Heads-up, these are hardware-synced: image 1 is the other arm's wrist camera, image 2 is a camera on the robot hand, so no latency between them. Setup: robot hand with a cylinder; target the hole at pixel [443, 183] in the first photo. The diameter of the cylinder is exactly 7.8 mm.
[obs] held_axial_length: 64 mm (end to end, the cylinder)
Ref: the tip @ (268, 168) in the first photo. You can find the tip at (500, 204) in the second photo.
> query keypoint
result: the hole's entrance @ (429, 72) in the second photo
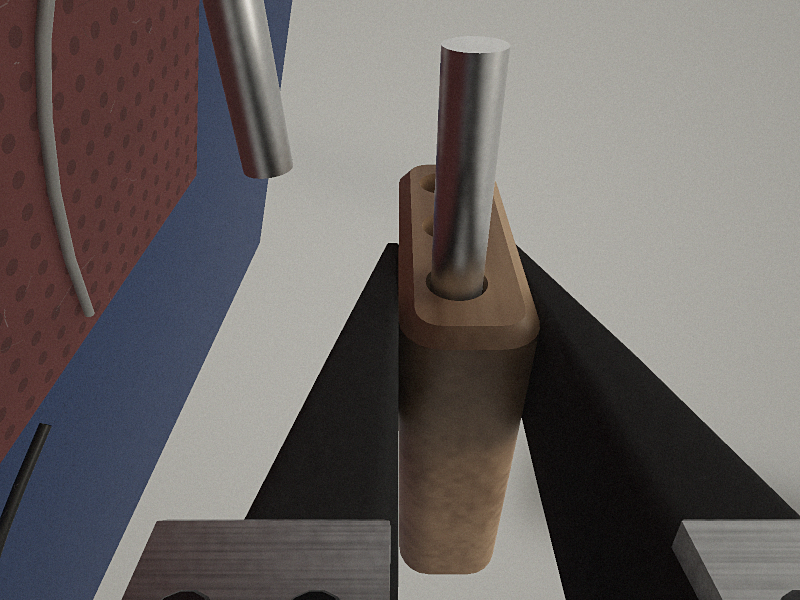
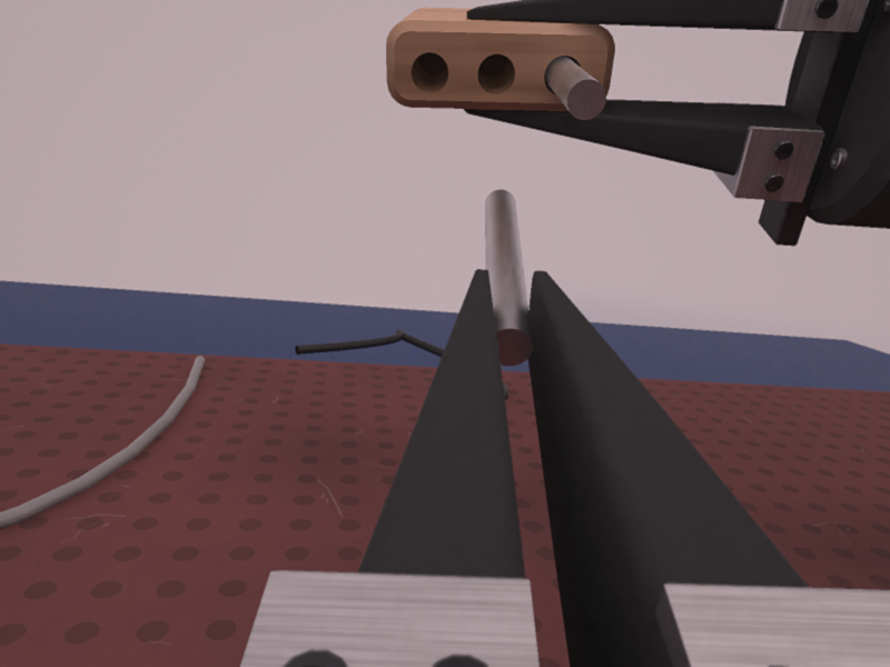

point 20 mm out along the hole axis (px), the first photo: (448, 78)
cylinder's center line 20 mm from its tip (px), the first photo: (239, 29)
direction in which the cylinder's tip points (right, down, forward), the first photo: [0.05, 0.80, 0.60]
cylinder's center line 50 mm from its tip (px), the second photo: (506, 304)
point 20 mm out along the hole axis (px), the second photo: (425, 85)
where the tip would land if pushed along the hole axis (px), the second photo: (497, 190)
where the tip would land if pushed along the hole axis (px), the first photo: (278, 232)
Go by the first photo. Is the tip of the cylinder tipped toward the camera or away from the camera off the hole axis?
toward
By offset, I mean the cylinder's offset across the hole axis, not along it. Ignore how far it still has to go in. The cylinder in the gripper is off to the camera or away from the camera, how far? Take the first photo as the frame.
To the camera, 16.7 mm.
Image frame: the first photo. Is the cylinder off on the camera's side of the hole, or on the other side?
the camera's side
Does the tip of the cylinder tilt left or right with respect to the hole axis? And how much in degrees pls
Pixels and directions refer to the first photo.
right, 3.0 degrees
